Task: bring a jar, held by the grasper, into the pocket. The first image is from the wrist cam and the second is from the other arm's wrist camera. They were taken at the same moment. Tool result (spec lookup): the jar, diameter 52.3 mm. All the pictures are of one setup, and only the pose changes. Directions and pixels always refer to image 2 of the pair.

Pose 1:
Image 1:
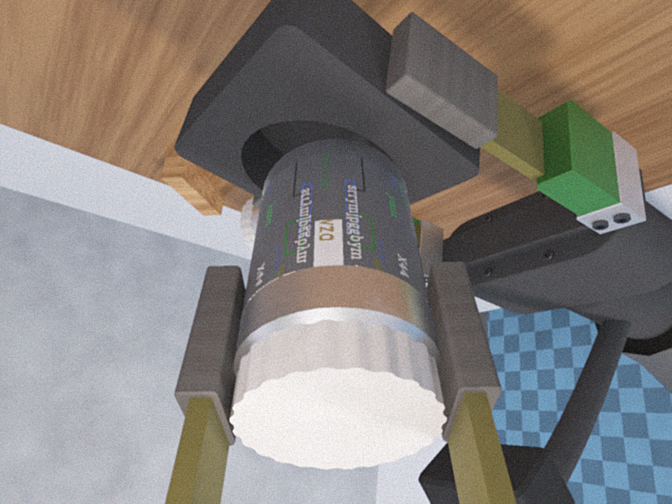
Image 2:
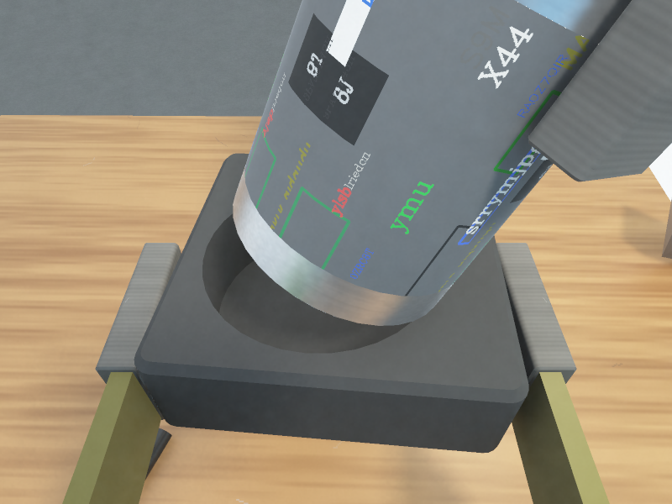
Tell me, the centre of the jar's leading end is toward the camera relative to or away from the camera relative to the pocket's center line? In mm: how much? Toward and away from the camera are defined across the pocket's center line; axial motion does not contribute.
6 mm toward

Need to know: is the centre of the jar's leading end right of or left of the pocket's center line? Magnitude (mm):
5 mm right

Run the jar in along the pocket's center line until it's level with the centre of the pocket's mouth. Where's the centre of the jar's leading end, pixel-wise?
[340, 269]

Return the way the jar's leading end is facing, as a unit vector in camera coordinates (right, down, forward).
[-0.40, 0.70, 0.60]

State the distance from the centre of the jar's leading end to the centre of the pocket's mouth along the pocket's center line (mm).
10

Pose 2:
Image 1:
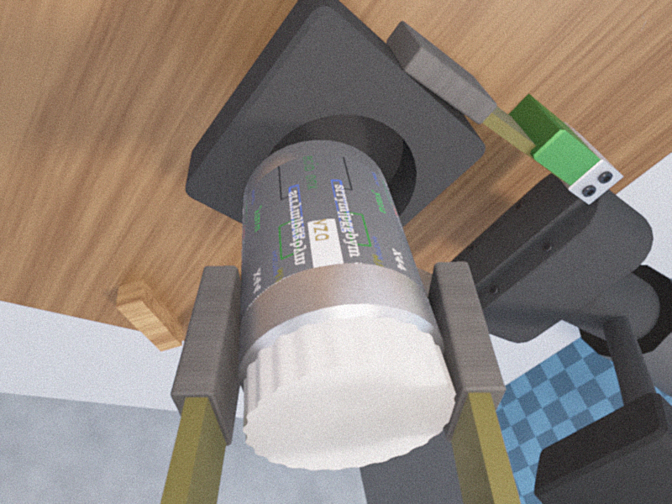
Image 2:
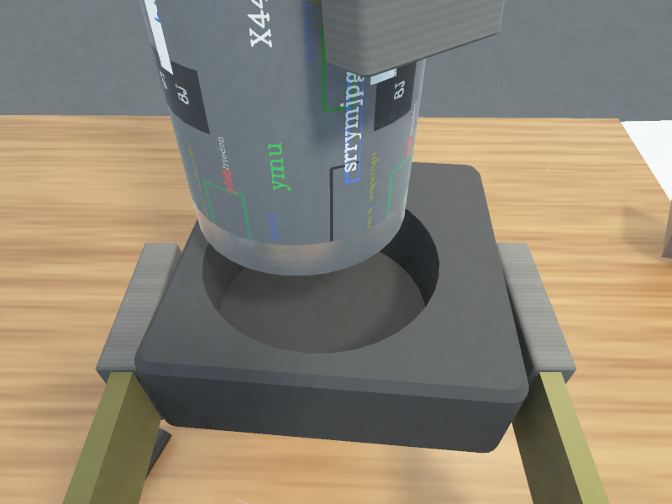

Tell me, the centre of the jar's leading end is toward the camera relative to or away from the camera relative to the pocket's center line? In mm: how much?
9 mm away

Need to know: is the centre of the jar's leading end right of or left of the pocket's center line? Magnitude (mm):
4 mm left

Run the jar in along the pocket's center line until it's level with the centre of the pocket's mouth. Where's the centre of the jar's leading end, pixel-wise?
[304, 231]

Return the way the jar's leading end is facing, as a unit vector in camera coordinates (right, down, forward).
[0.00, 0.71, 0.70]

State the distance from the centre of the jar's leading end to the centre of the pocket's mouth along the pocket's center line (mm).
9

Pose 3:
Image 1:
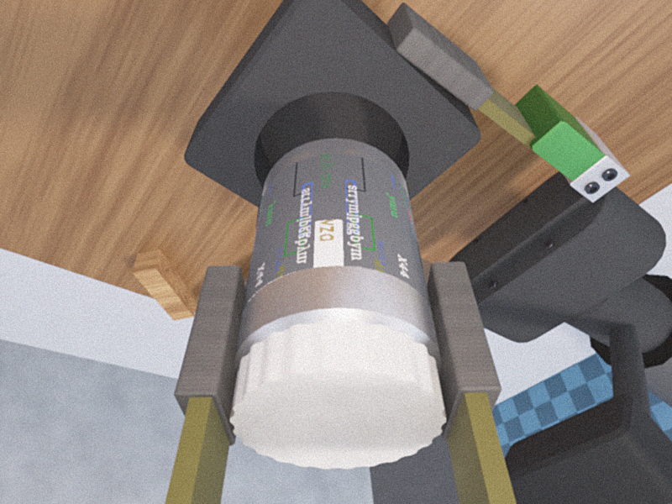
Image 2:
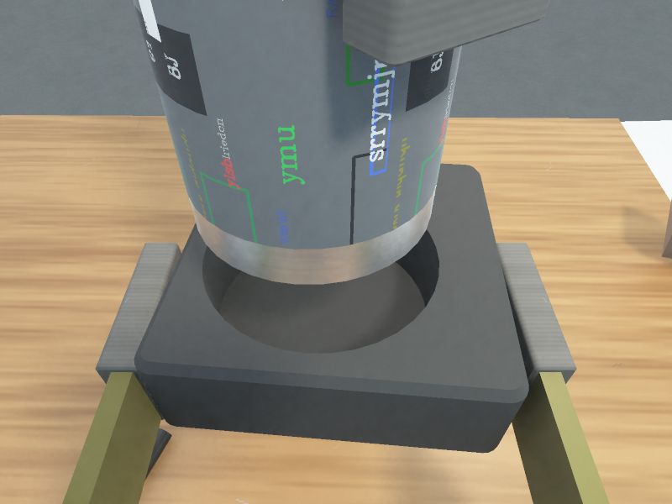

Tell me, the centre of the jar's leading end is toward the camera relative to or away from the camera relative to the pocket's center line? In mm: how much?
2 mm toward

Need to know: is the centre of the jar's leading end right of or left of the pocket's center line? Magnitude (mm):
1 mm left

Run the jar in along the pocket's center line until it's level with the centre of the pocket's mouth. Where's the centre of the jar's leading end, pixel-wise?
[316, 260]

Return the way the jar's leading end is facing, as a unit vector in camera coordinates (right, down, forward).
[0.00, 0.71, 0.70]

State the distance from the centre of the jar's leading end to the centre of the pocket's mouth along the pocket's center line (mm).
18

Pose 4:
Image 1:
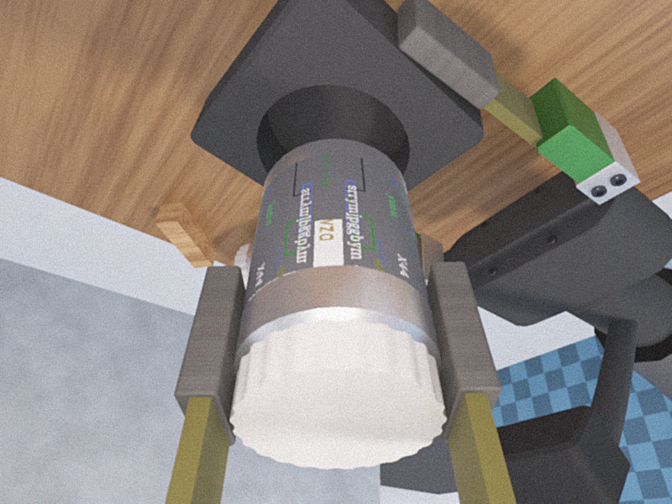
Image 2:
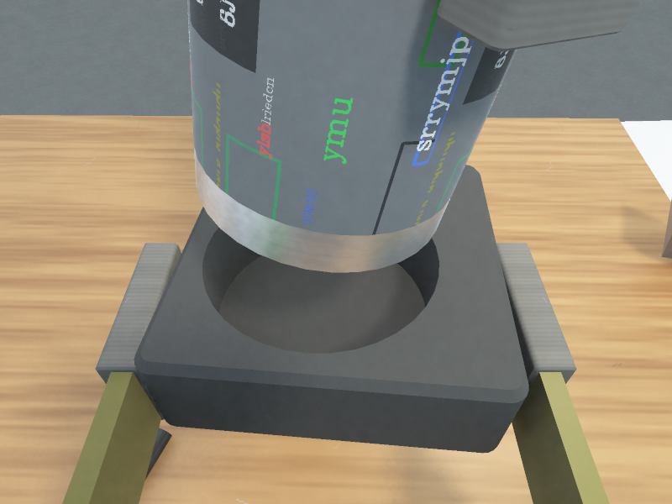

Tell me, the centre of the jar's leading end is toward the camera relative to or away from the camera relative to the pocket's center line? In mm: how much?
4 mm toward

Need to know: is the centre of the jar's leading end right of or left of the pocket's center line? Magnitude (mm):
0 mm

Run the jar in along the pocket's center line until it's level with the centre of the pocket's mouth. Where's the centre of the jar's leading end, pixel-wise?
[322, 263]

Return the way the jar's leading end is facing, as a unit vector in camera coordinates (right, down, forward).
[-0.17, 0.70, 0.70]

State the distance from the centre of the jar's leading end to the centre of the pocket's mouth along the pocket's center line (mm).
23

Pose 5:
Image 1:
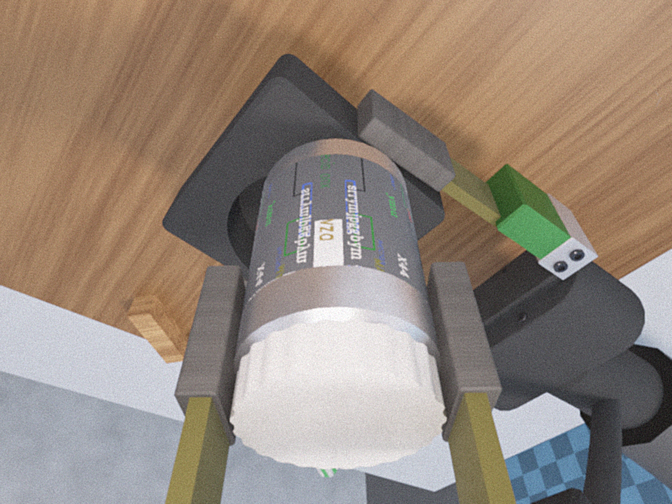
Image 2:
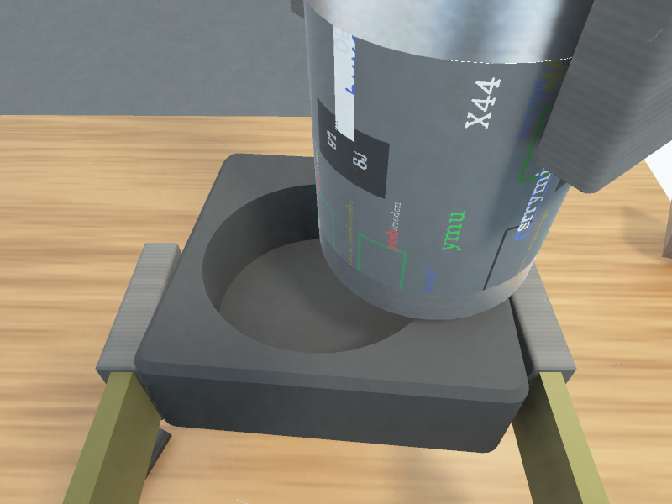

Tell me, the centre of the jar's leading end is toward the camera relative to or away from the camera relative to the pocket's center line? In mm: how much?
4 mm away

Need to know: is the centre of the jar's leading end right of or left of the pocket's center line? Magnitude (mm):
25 mm right

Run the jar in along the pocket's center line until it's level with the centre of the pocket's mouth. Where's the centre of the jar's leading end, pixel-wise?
[420, 250]

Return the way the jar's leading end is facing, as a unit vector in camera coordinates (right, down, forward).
[0.02, 0.65, 0.76]

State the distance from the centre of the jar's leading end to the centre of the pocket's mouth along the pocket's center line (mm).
5
